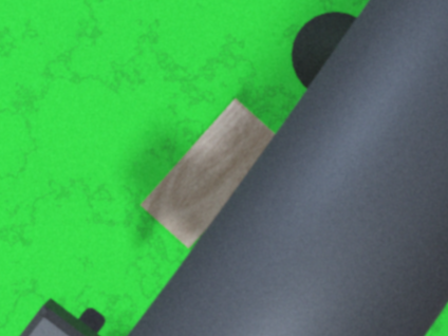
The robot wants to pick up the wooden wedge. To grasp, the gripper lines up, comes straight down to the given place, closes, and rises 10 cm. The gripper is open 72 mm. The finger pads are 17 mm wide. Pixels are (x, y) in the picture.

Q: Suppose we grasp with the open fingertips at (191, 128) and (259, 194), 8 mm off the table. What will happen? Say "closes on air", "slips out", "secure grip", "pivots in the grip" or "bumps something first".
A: secure grip
